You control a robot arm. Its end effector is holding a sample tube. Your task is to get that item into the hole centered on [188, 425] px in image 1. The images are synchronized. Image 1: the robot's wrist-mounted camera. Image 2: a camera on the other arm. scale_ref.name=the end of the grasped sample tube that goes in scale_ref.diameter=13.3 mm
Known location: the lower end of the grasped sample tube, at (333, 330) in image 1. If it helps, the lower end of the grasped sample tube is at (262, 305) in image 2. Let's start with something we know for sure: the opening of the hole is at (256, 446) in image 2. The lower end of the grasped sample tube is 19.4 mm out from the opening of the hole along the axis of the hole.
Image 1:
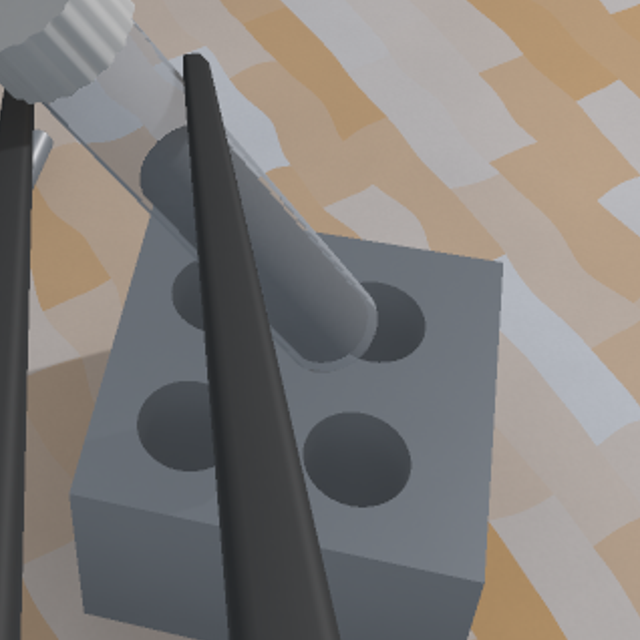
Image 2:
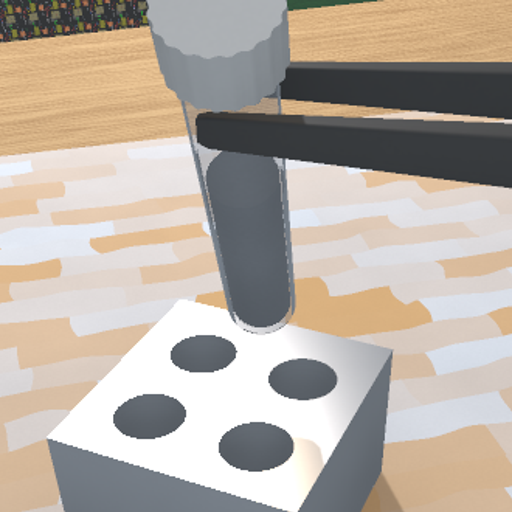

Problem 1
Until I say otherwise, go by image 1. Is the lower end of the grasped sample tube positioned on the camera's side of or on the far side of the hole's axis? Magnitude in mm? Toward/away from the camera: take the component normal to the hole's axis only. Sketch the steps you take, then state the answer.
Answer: Image 1: leading end at (333, 330), hole at (188, 425)
Image 2: leading end at (262, 305), hole at (256, 446)
Let g be the gap along the axis, d the offset away from image 1's camera, and s the offset to the right in image 1
s ≈ 19.0 mm
In image 1 it looks 12.5 mm out along the axis: 0.52 g + 0.85 d - 0.07 s = 12.5
In image 2 it looks 27.4 mm out along the axis: 0.75 g + 0.21 d + 0.62 s = 27.4
Solving: g = 19.6 mm, d = 4.3 mm
So: far side, 4.3 mm

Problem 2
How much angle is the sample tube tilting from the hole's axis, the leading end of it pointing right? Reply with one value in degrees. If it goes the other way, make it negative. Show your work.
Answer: Leading end at (333, 330)
50 mm back along its center line: (139, 118)
If it were straight, that would be at (365, 58)
The difference has a component of 221.9 px left
At about 9.18 px/mm, that's 221.9 / 9.18 = 24.2 mm
Its back end leans asin(24.2 / 50) = 29° that way, so its leading end points right
So: 29

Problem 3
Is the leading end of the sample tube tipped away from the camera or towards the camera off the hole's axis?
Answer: away
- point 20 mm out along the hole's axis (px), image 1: (188, 343)
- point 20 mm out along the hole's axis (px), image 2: (253, 361)
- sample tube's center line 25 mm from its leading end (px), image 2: (251, 234)
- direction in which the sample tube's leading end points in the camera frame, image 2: [0.04, 0.32, 0.95]
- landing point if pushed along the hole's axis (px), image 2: (263, 385)
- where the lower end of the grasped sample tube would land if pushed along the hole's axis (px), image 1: (324, 410)

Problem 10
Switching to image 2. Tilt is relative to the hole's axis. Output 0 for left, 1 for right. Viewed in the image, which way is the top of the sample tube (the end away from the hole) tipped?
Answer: 0

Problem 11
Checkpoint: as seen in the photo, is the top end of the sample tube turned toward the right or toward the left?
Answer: left
